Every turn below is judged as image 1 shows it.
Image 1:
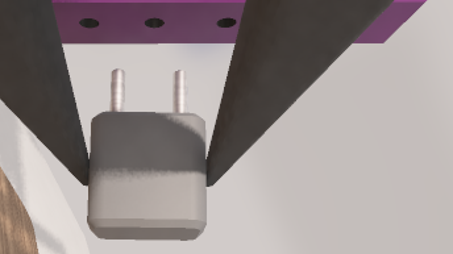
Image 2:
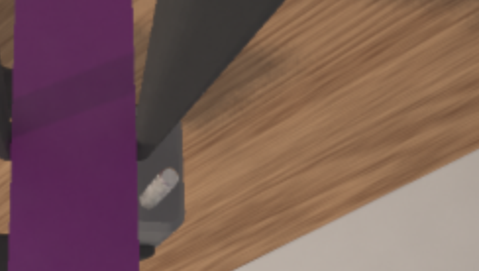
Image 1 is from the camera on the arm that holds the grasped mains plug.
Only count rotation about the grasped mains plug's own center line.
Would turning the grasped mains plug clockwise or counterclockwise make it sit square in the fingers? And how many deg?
0 deg
